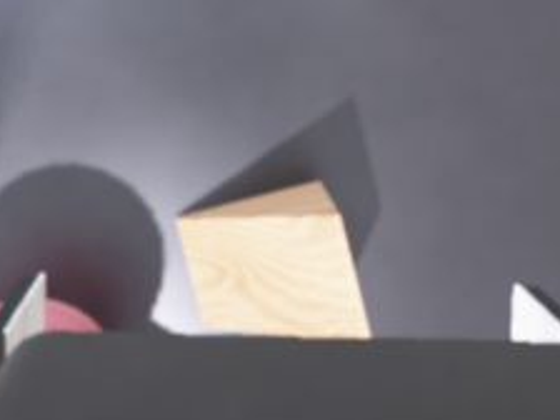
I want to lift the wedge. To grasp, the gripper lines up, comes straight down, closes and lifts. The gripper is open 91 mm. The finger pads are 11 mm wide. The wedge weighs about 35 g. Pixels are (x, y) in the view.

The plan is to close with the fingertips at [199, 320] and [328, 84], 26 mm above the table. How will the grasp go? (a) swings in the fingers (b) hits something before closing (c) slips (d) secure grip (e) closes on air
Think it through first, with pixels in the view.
Way in: clear.
The fingers overlap it by 6 mm from their tips.
They meet a corner or a slope.
That's too steep for friction to hold.
Answer: c
